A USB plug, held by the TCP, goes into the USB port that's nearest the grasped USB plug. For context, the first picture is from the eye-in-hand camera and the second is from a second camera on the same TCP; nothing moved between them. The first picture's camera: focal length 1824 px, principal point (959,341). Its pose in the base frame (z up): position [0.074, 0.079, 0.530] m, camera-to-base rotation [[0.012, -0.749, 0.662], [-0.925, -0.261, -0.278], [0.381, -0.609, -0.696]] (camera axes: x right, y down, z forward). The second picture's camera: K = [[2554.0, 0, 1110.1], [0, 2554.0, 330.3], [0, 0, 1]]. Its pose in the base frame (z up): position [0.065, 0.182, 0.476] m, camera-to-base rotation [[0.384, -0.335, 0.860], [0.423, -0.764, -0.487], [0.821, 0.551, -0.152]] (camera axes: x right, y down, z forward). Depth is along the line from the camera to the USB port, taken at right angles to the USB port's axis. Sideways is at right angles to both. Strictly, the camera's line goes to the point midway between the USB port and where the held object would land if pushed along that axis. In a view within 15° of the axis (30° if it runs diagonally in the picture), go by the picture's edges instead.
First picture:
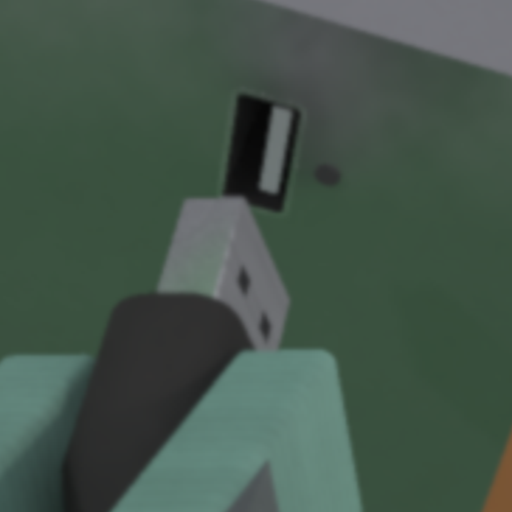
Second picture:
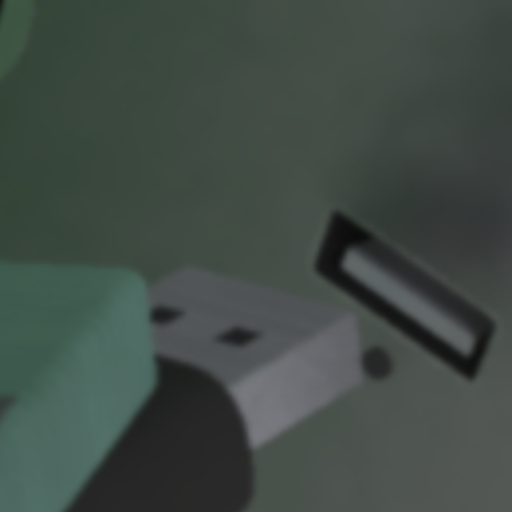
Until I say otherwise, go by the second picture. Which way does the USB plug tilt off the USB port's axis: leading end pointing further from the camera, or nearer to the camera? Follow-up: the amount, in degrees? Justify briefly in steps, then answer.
If it were straight, the USB plug would be seen about 46° from end-on
It's seen about 49° from end-on
Its tail end leans 49 - 46 = 3° further from the camera, so its leading end points nearer to the camera
=> 3° nearer

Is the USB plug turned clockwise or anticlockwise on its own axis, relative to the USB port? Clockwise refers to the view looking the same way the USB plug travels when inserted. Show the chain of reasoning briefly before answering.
Across its leading end, its midline runs from (271,286) to (280,358)
Matched to the USB port, that would run from (284,292) to (267,351)
So it's rolled about 23° anticlockwise
=> Anticlockwise

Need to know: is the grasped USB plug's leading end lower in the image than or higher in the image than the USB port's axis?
Higher

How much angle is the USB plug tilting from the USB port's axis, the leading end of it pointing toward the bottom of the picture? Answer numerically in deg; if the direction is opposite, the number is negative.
-2

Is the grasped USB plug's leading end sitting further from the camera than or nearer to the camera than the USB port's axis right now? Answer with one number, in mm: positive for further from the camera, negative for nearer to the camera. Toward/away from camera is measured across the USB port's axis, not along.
2.1

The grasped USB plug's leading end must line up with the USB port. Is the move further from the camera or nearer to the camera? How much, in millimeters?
2.1 mm nearer
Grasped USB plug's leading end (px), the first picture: (239,250)
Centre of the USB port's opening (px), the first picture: (261,154)
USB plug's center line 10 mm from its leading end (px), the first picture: (212,349)
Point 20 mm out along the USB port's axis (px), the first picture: (186,344)
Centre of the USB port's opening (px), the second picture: (404,295)
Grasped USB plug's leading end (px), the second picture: (276,322)
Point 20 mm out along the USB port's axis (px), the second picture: (164,420)
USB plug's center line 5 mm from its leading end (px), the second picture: (213,358)
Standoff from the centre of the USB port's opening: 7.8 mm
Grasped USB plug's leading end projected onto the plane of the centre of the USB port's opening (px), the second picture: (363,278)
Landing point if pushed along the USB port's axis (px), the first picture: (266,180)

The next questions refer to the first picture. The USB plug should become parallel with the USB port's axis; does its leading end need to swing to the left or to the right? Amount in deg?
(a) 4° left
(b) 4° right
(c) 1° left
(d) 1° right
b

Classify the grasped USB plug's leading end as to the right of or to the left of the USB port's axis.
Right

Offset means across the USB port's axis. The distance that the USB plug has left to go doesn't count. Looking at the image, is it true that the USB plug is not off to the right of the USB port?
No
